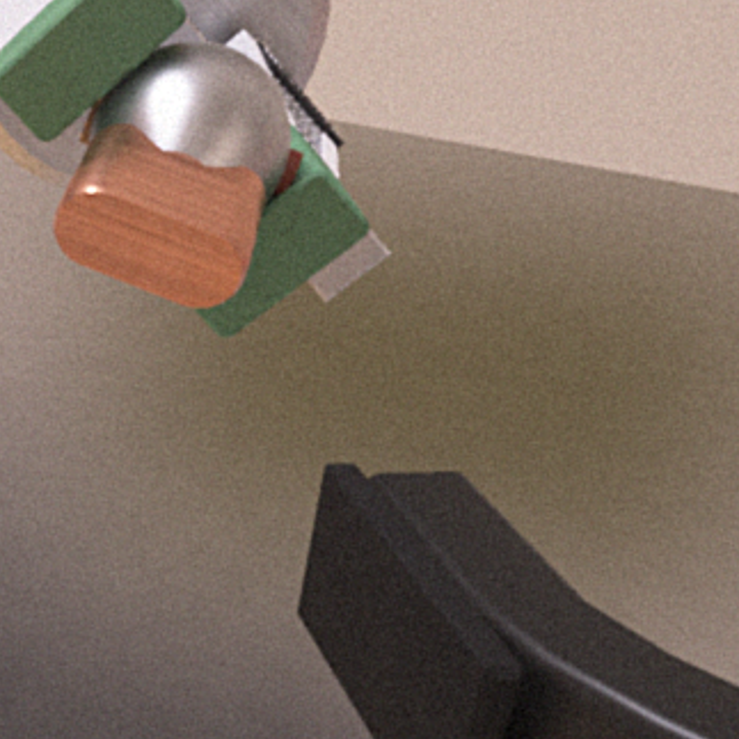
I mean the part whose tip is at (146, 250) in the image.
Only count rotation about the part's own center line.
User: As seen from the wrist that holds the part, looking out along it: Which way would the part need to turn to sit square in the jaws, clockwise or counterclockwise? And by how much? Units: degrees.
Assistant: Counterclockwise, 29°
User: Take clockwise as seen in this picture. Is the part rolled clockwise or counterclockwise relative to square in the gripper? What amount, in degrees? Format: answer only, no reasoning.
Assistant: Counterclockwise, 29°
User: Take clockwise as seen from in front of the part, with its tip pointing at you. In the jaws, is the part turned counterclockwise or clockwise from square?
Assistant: Counterclockwise
